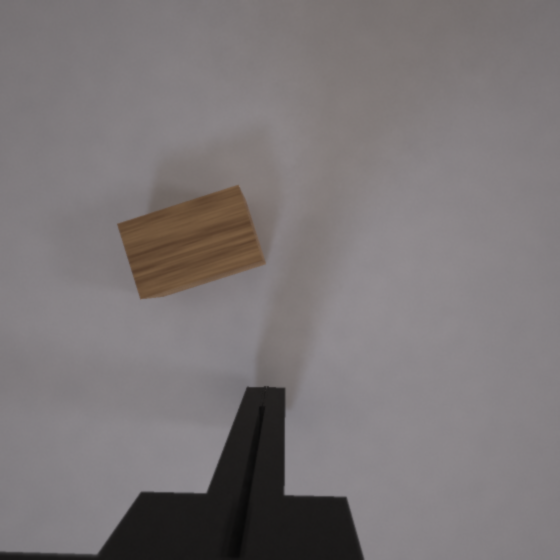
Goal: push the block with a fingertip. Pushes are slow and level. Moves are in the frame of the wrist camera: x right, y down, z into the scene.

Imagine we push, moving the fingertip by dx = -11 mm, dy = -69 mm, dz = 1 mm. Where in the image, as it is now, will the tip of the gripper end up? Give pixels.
(238, 235)

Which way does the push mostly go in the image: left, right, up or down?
up

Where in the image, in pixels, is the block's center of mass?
(197, 245)

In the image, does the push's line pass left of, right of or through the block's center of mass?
Right of it

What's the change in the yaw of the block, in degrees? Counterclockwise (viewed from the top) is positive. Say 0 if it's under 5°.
45
